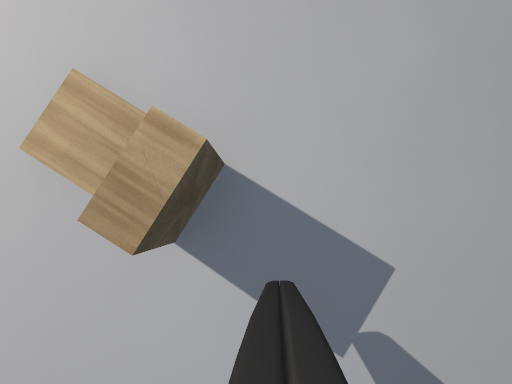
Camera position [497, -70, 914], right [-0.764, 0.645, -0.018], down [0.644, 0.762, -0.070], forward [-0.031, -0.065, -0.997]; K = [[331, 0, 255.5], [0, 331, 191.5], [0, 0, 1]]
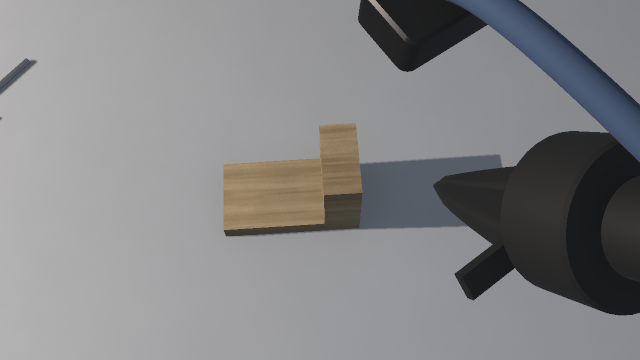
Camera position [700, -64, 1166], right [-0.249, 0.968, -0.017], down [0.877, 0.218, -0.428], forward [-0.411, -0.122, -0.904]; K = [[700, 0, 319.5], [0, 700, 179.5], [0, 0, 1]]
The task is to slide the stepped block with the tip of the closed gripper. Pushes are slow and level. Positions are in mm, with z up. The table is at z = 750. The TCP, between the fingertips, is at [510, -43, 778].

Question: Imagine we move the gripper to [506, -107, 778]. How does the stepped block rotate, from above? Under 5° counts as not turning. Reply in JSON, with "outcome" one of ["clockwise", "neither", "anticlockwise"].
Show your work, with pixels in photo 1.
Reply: The push goes from [279, 286] to [187, 161].
In photo 1, it goes mostly up.
The center of mass is at [141, 169]. Projected to the push's height, it's at [133, 166].
The push's line passes right of the center of mass.
Pushing up, right of the center of mass, turns it counterclockwise.
Answer: {"outcome": "anticlockwise"}

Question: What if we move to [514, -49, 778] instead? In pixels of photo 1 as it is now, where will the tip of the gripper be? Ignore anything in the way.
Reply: [261, 282]

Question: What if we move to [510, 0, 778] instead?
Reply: [350, 371]
